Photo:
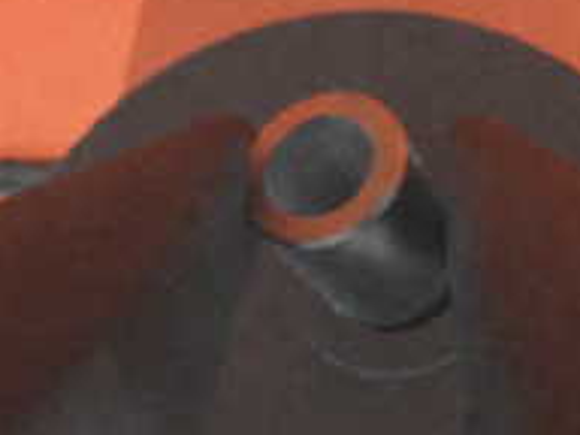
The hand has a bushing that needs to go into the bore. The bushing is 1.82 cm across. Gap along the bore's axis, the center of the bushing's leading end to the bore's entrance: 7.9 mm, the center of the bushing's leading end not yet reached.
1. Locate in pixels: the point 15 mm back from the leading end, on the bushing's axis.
(343, 198)
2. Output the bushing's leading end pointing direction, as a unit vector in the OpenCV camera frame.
[0.30, 0.60, 0.74]
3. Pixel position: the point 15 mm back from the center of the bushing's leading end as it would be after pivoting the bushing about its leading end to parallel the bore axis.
(374, 195)
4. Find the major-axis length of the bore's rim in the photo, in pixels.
143 px
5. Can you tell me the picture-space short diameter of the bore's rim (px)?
128 px
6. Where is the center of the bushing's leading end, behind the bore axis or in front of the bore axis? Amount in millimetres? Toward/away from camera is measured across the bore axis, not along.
in front, 2.1 mm
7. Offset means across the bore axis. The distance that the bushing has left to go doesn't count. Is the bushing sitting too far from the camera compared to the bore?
No
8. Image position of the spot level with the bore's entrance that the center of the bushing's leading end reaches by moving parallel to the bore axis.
(393, 280)
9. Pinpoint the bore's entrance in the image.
(393, 265)
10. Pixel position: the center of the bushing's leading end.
(387, 255)
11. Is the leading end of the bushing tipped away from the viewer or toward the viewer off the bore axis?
toward
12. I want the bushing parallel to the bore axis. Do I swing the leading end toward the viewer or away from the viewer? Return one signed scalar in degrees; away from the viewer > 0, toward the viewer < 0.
+3
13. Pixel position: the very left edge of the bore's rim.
(323, 280)
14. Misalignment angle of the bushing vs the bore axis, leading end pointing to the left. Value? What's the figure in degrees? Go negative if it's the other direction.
-12
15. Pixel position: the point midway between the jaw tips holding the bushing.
(353, 189)
